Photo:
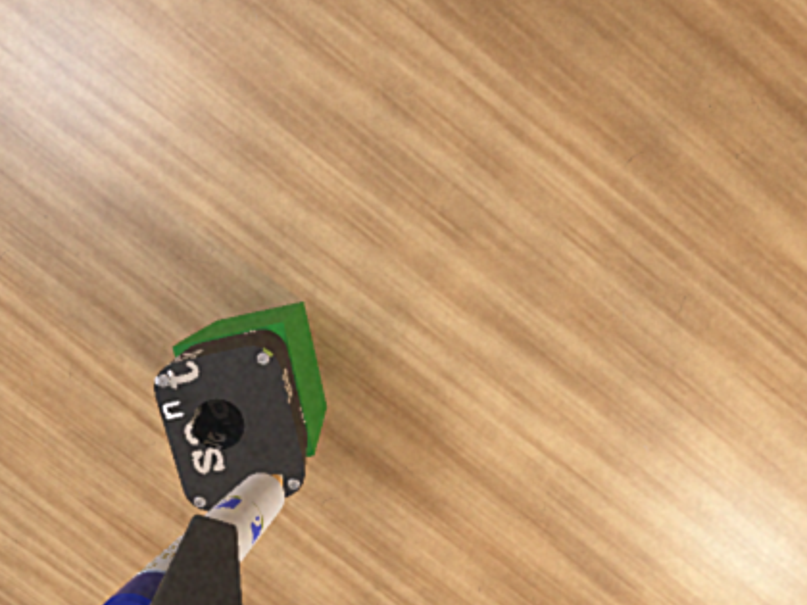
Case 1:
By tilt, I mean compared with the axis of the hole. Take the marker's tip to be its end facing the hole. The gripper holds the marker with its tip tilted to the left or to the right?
The tip is tilted to the right.

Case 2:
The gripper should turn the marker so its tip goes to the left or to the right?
So the tip goes to the left.

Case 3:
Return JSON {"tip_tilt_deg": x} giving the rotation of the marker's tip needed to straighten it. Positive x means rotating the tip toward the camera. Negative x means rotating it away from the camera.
{"tip_tilt_deg": 5}

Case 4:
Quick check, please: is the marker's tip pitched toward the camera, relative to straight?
No

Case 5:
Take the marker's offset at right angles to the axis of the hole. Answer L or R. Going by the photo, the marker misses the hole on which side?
R

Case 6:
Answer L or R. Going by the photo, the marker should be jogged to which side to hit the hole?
L

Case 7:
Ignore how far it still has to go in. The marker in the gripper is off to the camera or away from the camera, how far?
Away from the camera, 7.9 mm.
